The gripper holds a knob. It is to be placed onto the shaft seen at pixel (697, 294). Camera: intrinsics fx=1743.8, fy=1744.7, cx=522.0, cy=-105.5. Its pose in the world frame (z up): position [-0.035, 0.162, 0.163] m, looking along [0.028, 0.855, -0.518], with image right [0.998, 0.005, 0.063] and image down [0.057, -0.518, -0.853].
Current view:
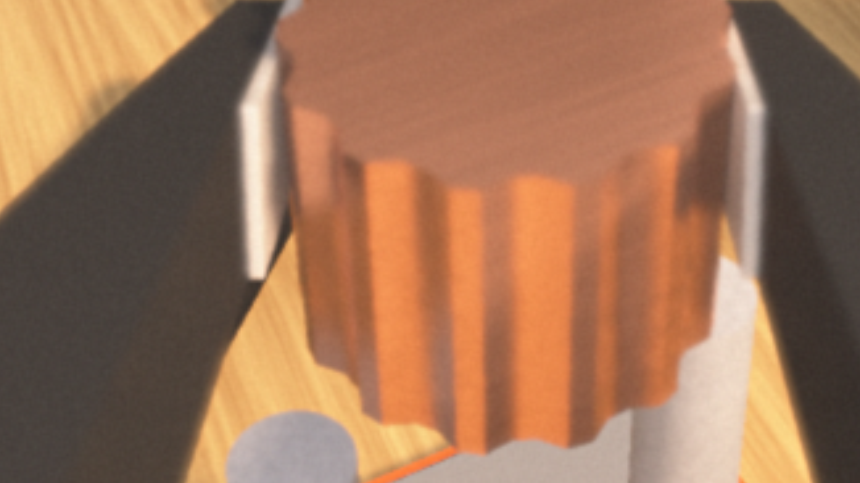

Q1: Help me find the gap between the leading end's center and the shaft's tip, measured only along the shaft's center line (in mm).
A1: 4 mm

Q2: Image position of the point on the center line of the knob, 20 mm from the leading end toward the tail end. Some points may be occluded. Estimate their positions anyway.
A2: [506, 59]

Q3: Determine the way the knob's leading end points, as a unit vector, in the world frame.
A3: [0.06, 0.03, -1.00]

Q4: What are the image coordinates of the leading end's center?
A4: [507, 286]

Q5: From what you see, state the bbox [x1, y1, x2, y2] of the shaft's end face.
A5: [638, 251, 756, 338]

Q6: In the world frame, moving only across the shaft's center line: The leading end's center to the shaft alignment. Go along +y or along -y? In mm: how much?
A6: +y, 3 mm

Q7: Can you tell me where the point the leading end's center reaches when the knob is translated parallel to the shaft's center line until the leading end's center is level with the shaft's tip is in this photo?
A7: [508, 326]

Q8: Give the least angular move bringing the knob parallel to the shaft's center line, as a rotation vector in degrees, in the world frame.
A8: [0, 0, 0]

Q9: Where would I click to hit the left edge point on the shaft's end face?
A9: [638, 291]

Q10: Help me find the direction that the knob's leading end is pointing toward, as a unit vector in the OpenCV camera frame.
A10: [0.00, 0.84, 0.55]

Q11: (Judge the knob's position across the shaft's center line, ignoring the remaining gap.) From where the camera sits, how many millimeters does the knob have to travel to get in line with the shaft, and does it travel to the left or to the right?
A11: 13 mm, to the right

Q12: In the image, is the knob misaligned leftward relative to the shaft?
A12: Yes

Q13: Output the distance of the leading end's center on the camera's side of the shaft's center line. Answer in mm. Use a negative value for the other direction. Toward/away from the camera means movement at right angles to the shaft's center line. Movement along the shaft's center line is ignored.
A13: 4

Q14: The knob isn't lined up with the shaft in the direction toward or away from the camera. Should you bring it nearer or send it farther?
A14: Farther

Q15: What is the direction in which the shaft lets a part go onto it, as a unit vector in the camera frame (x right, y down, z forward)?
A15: [0.00, 0.84, 0.55]

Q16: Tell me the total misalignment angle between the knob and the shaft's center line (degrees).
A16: 0°
